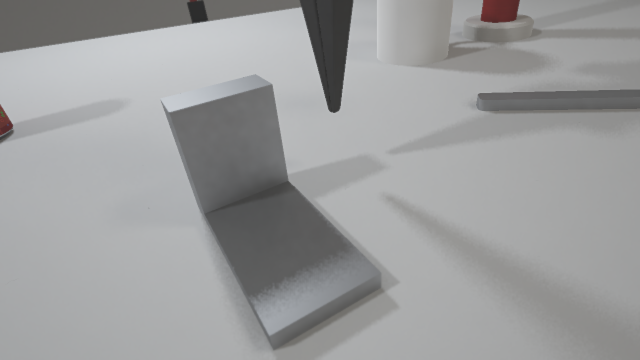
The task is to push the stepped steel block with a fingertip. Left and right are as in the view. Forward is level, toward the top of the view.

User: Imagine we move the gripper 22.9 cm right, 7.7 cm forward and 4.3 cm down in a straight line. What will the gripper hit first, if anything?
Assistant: The wrench
